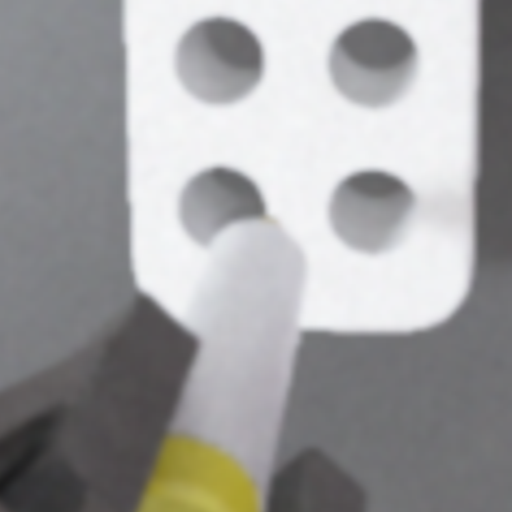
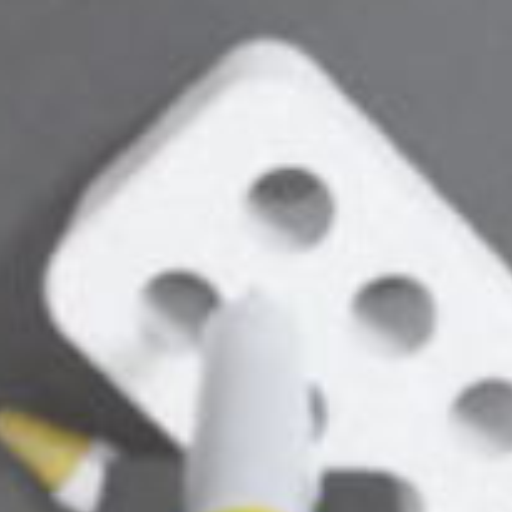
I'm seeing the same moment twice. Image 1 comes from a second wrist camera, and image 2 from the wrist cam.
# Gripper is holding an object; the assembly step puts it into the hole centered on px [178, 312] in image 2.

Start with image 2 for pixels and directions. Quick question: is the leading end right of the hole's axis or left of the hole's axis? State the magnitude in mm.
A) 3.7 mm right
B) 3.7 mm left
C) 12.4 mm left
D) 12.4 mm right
D
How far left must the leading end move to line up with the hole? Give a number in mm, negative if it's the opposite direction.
+12.4
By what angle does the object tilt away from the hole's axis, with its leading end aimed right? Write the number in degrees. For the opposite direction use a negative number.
0
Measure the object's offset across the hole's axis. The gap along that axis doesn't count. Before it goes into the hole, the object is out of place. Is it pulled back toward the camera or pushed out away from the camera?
Pulled back
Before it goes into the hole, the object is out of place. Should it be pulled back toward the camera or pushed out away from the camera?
Pushed out
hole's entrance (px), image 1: [372, 212]
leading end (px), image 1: [274, 218]
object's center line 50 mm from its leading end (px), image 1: [239, 325]
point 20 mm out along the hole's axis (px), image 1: [370, 246]
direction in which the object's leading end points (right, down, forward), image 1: [-0.03, -0.17, 0.99]
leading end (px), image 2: [254, 290]
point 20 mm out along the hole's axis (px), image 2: [172, 350]
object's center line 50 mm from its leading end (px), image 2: [251, 399]
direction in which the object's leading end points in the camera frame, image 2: [0.04, -0.34, 0.94]
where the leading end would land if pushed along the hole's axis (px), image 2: [255, 264]
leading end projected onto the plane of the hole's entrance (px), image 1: [282, 194]
